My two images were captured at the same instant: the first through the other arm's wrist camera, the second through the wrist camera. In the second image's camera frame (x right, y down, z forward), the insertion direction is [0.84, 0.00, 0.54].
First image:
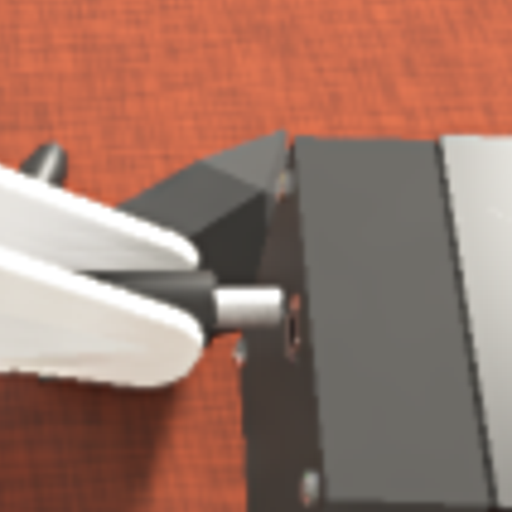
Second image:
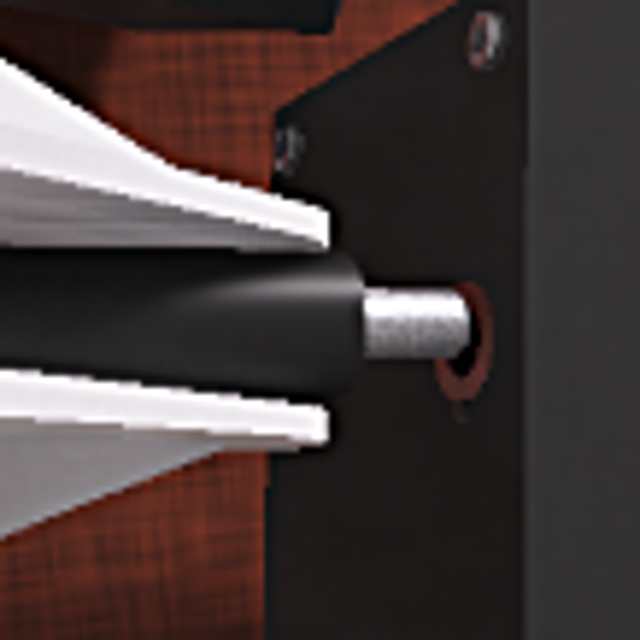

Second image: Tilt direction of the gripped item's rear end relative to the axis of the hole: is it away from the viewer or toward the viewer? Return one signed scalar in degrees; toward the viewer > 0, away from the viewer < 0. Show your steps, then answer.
Tip at [457, 324]
30 mm back along its center line: [99, 325]
If it were straight, that would be at [96, 297]
The difference has a component of 3.9 px toward the viewer
At about 3.87 px/mm, that's 3.9 / 3.87 = 1.0 mm
Its rear end leans asin(1.0 / 30) = 2° that way, so its tip points away from the viewer
=> 2

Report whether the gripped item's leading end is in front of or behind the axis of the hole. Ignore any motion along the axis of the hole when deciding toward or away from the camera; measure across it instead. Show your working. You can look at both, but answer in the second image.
The second image: tip at [457, 324], hole at [463, 341]
The first image: tip at [281, 308], hole at [293, 327]
Let g be the gap along the axis, d the offset away from the second image's camera, and s the offset downward in the second image
s ≈ -1.4 mm
In the second image it looks 0.6 mm out along the axis: 0.88 g + 0.48 d = 0.6
In the first image it looks -2.8 mm across the axis (down is positive): 0.51 d + 0.86 s = -2.8
Solving: g = 2.4 mm, d = -3.1 mm
=> in front

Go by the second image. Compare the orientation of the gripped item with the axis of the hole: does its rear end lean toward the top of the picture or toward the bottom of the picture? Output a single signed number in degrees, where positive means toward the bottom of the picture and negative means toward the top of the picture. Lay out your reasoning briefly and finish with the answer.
Tip at [457, 324]
30 mm back along its center line: [99, 325]
If it were straight, that would be at [96, 297]
The difference has a component of 28.3 px toward the bottom of the picture
At about 13.79 px/mm, that's 28.3 / 13.79 = 2.1 mm
Its rear end leans asin(2.1 / 30) = 4° that way, so its tip points toward the top of the picture
=> 4
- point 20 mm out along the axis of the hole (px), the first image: [161, 323]
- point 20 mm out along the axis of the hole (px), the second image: [237, 325]
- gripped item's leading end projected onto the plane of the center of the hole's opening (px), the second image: [484, 326]
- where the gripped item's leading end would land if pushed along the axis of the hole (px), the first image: [297, 308]
